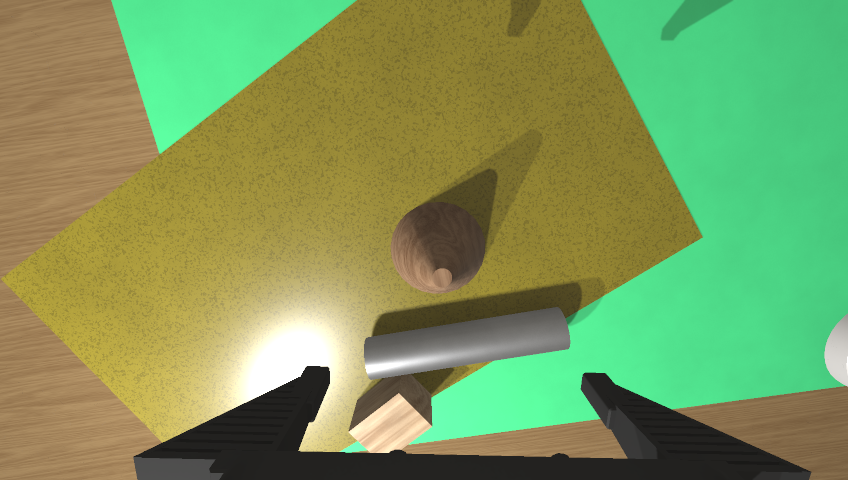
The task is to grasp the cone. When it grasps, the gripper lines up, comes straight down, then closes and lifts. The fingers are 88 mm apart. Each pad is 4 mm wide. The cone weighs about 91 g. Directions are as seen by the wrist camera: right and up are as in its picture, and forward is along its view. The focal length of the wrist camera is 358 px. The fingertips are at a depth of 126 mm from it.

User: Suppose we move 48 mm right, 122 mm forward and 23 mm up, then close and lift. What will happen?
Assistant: A finger hits the cone on the way in.

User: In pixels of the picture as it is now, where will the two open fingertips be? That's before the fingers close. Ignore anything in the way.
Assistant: (445, 275) and (572, 279)
